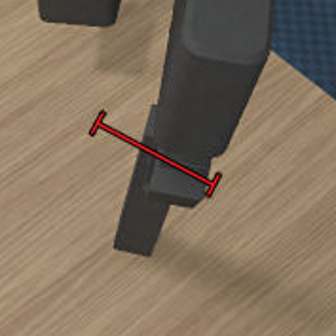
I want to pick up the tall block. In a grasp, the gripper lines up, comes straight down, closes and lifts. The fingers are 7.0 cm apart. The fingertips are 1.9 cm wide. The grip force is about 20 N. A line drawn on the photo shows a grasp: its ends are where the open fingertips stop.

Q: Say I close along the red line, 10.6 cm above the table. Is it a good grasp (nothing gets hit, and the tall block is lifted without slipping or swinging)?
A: Yes.
